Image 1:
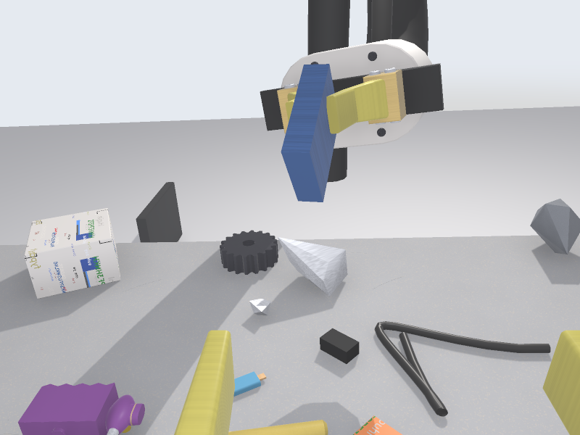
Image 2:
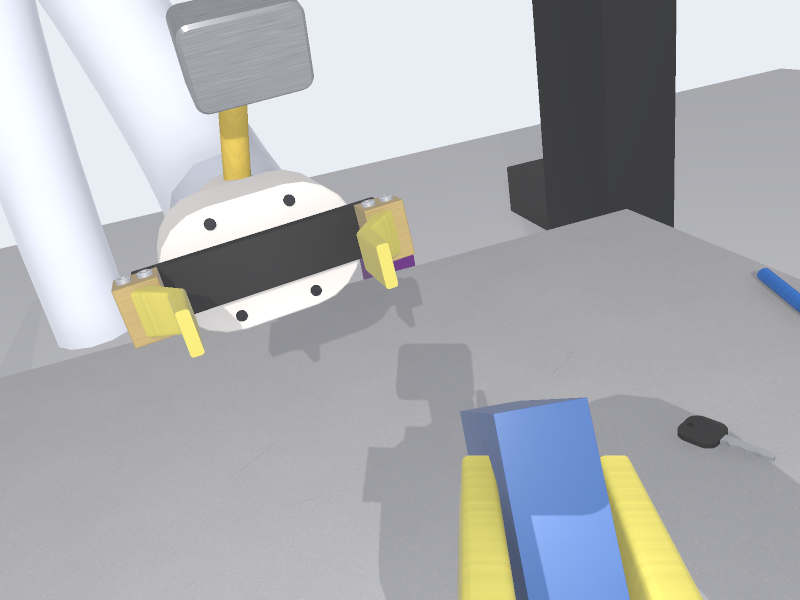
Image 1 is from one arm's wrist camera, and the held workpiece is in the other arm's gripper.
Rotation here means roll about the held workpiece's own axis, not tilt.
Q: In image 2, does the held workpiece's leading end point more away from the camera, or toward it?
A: away
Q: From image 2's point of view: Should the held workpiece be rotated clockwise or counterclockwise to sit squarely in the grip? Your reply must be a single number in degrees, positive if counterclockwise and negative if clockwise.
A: -10
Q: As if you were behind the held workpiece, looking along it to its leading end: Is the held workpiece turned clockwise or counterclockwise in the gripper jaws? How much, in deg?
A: 10° counterclockwise
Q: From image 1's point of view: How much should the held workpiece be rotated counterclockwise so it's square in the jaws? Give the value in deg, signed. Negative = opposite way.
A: +10
